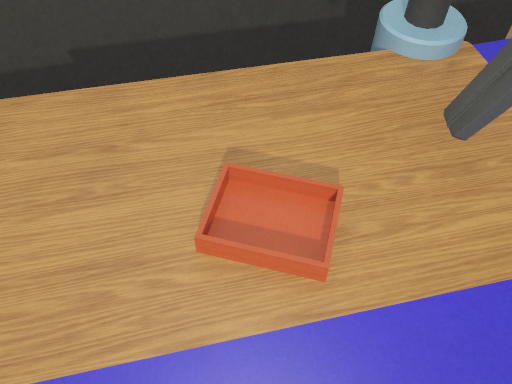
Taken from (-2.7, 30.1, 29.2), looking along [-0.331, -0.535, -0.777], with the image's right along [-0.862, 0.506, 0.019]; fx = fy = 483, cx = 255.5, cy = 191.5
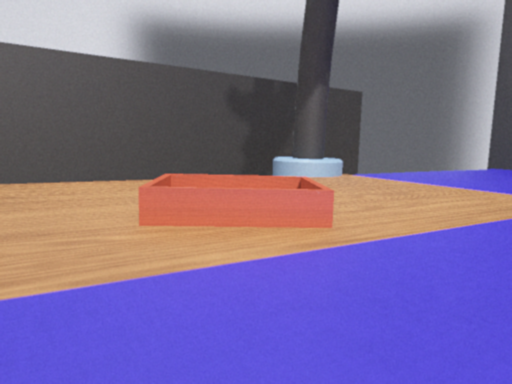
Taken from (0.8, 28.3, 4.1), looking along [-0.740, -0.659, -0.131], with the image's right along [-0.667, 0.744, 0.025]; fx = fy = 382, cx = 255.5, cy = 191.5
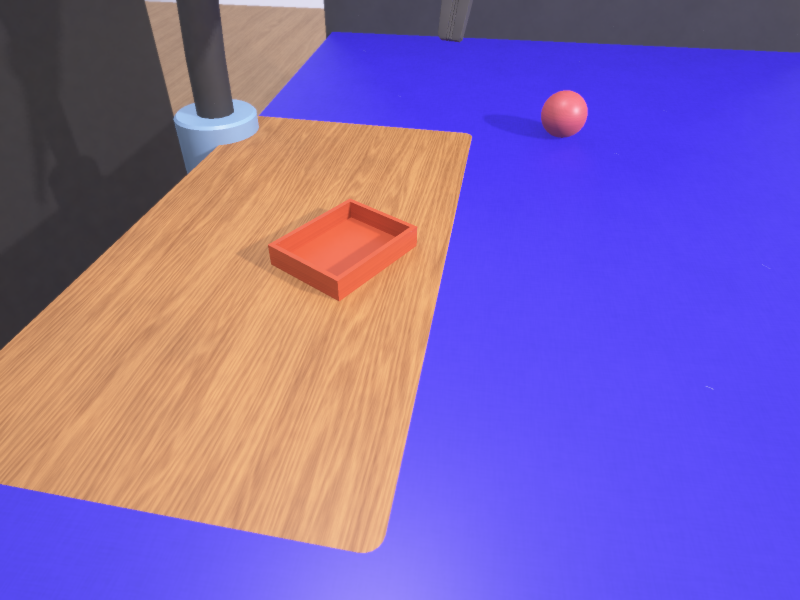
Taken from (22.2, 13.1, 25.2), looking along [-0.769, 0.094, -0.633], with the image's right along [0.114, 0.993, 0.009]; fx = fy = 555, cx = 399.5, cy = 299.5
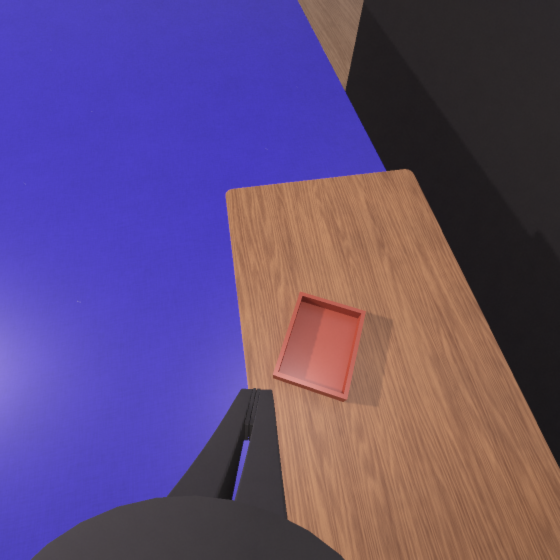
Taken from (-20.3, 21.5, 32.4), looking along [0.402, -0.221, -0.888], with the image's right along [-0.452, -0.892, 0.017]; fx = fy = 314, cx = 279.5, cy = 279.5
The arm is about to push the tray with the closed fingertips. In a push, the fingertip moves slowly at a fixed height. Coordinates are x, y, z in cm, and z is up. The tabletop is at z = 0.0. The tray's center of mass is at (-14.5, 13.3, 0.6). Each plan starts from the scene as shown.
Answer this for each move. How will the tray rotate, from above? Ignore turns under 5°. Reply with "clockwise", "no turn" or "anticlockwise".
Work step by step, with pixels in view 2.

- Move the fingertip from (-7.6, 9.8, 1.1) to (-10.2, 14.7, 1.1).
Center of mass: (236, 202)
Path: (87, 197) to (194, 204)
Looking along the push, its line passes 4.5 cm right of the center of mass.
Pushing on the right turns it counterclockwise.
Answer: anticlockwise

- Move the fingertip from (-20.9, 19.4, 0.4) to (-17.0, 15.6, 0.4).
Center of mass: (236, 202)
Path: (389, 207) to (296, 206)
Looking along the push, its line passes 0.1 cm right of the center of mass.
That leaves almost no lever to turn it.
Answer: no turn
